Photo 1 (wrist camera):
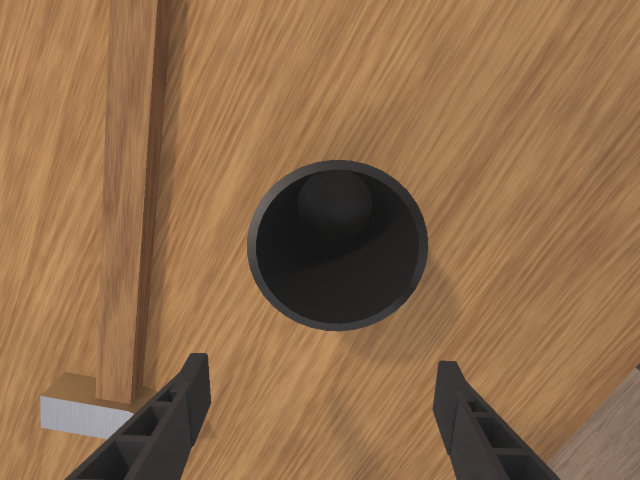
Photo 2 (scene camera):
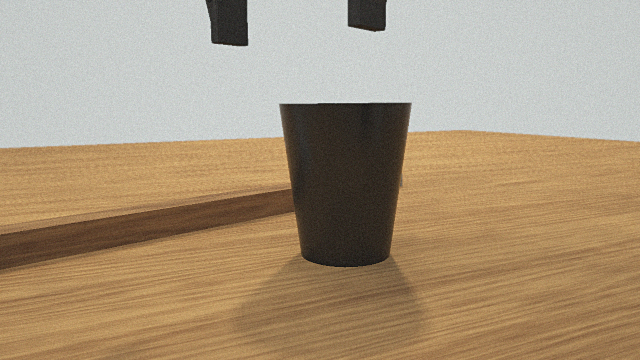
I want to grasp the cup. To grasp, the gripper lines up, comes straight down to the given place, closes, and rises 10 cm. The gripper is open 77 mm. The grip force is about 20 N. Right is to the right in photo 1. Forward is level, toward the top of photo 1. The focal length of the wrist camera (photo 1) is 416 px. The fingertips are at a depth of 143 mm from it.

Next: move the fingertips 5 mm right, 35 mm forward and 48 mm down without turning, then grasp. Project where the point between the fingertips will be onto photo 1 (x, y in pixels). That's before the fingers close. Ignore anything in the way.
[335, 242]

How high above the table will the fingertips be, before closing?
64 mm

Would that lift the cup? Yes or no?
Yes

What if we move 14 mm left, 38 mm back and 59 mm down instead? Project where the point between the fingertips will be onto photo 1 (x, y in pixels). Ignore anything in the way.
[296, 372]

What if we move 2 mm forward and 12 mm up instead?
[321, 402]

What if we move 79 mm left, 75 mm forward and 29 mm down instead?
[102, 150]

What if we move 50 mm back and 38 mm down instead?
[323, 421]
